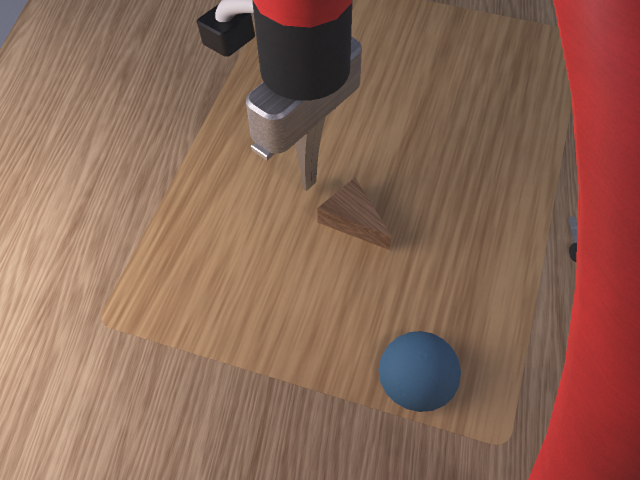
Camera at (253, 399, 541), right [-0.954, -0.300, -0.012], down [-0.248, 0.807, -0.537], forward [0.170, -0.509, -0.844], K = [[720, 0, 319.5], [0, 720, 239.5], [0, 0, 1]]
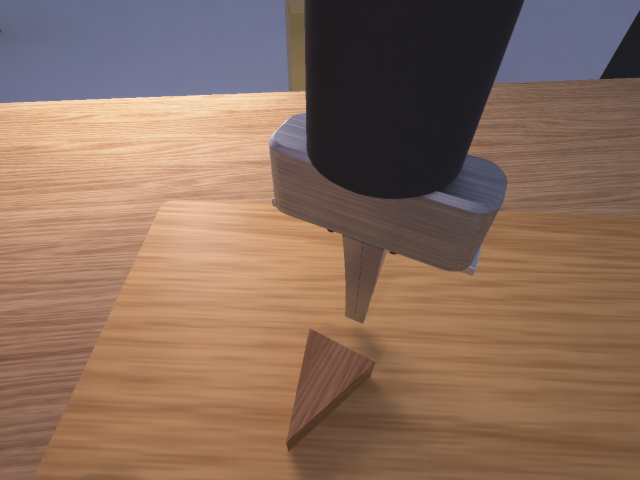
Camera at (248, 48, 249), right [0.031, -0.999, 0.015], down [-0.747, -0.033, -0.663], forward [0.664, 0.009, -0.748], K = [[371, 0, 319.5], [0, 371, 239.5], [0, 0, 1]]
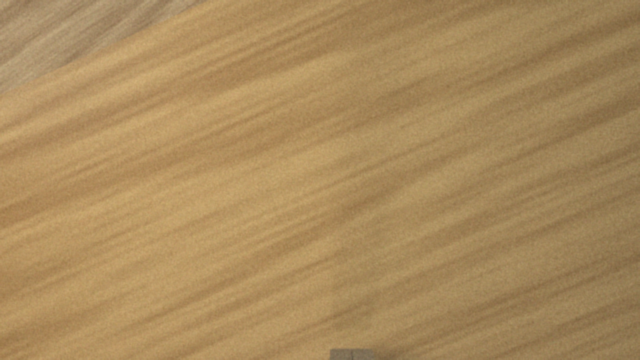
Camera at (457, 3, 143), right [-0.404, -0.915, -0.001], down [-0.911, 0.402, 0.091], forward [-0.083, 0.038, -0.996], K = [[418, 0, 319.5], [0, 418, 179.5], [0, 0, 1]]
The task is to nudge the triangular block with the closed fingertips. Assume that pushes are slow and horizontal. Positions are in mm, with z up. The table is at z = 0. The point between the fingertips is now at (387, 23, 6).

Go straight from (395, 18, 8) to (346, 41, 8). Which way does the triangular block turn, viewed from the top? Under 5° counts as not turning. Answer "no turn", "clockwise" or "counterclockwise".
no turn
